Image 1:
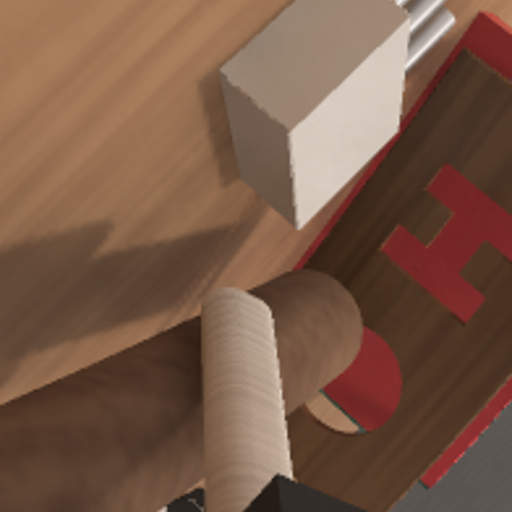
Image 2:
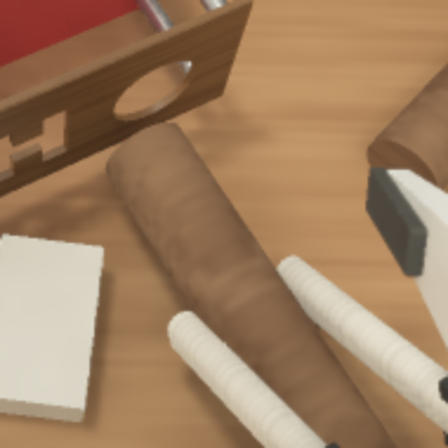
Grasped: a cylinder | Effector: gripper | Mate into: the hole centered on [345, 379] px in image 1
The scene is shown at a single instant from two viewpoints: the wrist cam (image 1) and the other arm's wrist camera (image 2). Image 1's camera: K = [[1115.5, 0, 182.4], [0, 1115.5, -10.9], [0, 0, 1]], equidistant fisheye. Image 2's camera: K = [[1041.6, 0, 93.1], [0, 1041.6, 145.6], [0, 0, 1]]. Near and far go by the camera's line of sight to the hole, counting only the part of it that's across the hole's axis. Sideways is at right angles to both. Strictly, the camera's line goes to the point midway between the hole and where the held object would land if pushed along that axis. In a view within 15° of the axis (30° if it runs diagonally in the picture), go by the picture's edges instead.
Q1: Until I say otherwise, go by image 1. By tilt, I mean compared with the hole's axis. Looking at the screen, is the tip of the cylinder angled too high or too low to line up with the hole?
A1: Too high

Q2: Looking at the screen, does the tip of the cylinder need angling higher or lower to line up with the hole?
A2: Lower

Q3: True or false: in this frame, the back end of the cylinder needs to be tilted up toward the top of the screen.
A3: True

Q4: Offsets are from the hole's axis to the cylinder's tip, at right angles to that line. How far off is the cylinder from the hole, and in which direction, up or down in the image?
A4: 11.5 mm up
